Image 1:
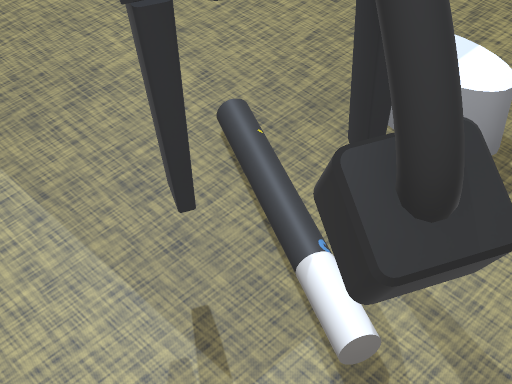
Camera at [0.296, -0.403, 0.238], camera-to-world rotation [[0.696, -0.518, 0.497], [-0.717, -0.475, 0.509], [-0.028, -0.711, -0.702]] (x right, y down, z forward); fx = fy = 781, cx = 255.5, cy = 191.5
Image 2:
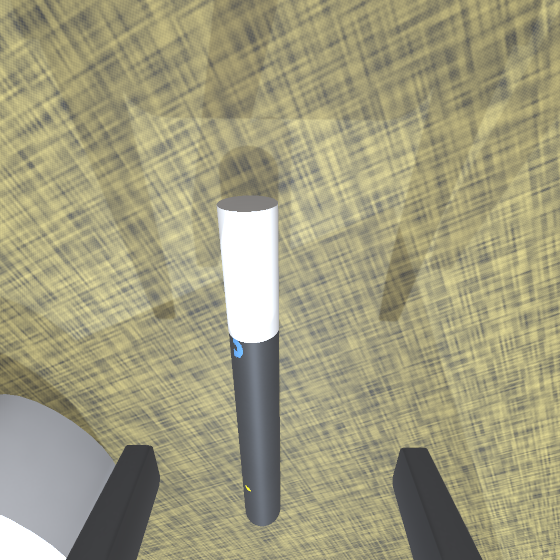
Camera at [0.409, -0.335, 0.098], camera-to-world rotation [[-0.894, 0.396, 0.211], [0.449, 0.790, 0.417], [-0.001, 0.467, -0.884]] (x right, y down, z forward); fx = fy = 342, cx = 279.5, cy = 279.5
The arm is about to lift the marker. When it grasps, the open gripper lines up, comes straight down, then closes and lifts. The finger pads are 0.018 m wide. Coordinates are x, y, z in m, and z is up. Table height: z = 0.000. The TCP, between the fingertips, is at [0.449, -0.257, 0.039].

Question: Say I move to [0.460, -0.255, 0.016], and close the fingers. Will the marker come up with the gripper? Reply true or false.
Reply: false

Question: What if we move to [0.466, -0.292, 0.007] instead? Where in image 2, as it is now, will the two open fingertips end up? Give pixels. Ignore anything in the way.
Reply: [77, 323] and [280, 325]

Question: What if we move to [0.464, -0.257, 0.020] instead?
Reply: [137, 422] and [335, 424]
